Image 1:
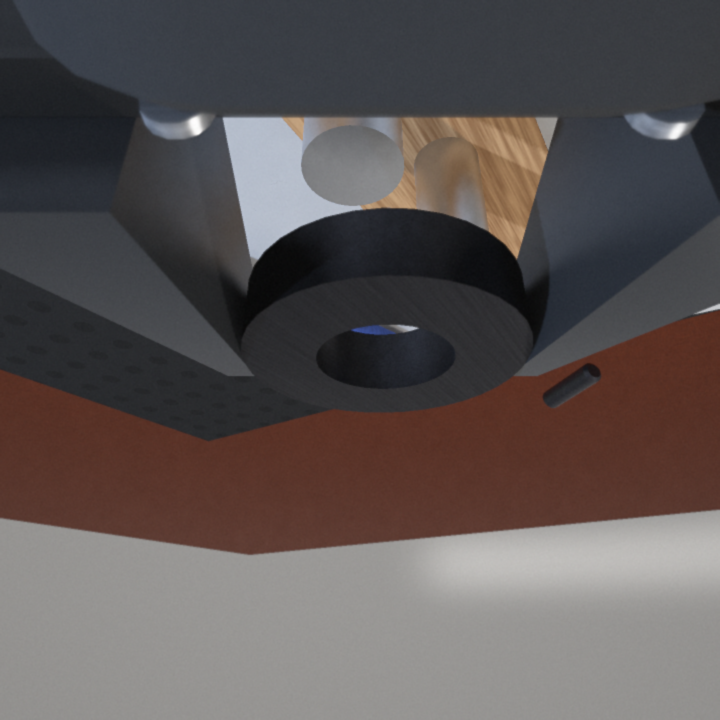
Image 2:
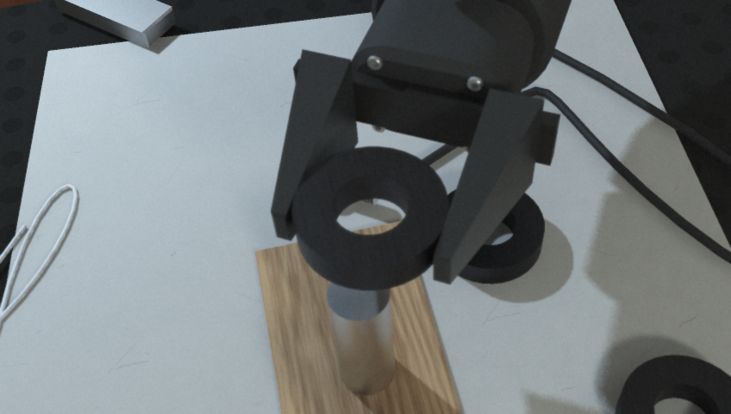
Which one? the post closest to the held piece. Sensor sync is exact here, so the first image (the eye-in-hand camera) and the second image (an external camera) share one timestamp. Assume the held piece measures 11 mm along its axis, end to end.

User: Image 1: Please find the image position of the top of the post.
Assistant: (352, 169)
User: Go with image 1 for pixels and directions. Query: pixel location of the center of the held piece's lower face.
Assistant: (383, 301)
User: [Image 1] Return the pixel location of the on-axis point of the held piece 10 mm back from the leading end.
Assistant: (385, 352)
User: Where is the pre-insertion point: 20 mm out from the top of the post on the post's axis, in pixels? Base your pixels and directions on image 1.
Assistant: (352, 244)
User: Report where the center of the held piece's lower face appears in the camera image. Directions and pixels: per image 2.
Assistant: (372, 227)
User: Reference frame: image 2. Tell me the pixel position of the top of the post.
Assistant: (358, 293)
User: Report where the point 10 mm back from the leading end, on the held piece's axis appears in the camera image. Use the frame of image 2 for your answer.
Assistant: (370, 207)
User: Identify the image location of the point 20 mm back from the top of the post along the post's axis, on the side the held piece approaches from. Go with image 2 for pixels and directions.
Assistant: (354, 259)
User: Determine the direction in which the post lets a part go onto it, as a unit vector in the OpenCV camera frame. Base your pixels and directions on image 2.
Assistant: [0.06, 0.62, 0.78]
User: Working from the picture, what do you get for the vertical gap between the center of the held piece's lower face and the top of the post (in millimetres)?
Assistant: 35.1 mm
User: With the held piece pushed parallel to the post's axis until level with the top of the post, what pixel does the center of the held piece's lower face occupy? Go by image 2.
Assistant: (377, 290)
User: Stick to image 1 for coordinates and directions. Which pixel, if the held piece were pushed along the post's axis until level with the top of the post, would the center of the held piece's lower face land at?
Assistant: (380, 157)
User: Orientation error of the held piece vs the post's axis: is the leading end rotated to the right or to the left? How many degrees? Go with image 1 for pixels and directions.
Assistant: 0 degrees
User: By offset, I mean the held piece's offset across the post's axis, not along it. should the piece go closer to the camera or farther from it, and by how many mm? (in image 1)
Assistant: farther from the camera, 3.0 mm
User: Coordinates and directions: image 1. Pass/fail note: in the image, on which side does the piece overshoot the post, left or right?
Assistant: Right
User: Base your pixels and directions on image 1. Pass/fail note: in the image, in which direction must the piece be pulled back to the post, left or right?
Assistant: Left
